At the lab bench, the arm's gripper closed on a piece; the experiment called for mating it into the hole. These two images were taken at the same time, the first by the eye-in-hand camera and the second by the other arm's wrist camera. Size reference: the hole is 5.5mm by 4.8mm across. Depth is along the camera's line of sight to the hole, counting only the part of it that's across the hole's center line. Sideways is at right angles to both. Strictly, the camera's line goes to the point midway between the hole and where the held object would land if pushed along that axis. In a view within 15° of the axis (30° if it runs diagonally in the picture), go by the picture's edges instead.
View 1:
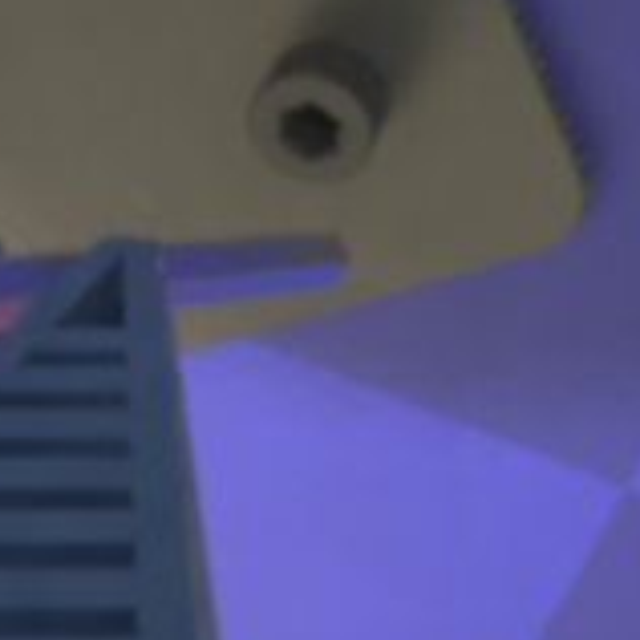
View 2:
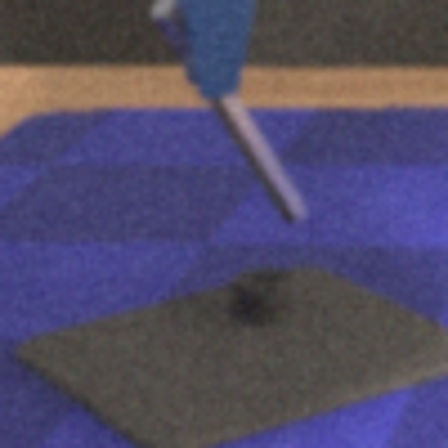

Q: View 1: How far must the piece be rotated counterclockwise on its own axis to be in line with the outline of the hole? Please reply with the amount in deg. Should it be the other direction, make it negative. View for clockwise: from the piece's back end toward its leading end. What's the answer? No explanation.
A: 18
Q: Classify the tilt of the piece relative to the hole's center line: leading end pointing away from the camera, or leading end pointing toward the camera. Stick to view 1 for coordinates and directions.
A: Away
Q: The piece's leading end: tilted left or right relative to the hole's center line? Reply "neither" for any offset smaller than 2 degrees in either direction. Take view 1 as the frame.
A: Right
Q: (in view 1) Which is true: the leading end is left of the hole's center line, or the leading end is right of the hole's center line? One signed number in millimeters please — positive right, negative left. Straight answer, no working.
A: 5.9
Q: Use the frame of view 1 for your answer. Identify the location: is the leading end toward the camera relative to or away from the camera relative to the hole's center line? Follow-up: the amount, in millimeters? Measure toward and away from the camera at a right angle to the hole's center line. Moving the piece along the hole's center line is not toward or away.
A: 5.0 mm away
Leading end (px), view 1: (326, 258)
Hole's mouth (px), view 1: (310, 131)
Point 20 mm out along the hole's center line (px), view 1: (248, 247)
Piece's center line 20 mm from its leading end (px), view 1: (183, 273)
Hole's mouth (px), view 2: (262, 277)
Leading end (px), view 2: (295, 214)
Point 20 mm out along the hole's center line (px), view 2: (254, 168)
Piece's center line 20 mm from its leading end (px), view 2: (245, 135)
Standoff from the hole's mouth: 9.7 mm
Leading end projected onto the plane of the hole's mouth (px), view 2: (298, 267)
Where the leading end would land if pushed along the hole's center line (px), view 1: (351, 202)
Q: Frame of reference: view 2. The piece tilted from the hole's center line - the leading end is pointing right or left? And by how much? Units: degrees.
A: 23 degrees right
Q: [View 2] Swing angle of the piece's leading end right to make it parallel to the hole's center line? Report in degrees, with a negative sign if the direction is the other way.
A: -23
